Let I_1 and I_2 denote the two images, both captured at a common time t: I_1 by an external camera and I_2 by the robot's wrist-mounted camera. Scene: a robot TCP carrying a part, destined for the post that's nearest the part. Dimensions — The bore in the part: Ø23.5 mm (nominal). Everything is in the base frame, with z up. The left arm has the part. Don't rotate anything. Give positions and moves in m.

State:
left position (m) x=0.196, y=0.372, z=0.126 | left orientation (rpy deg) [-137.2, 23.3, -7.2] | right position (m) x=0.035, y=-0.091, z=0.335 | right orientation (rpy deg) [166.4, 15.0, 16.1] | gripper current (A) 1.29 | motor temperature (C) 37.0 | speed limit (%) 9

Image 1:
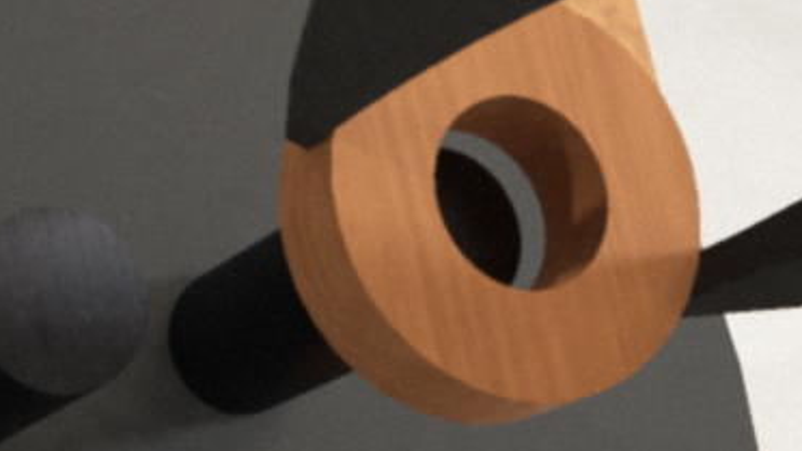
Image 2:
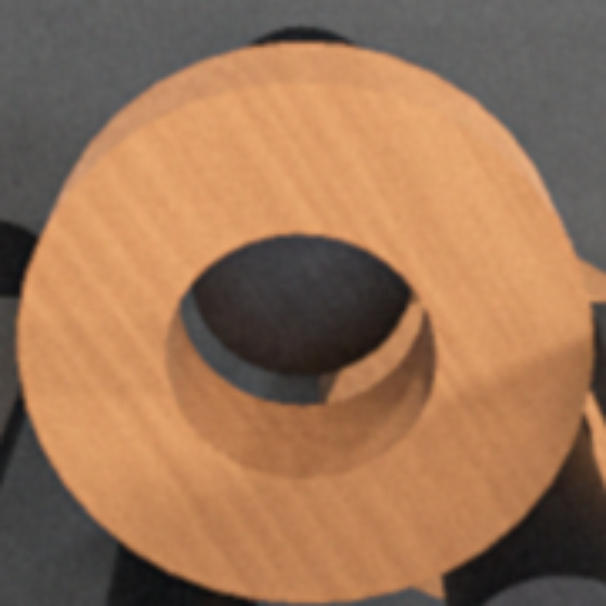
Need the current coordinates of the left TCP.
x=0.196, y=0.372, z=0.126
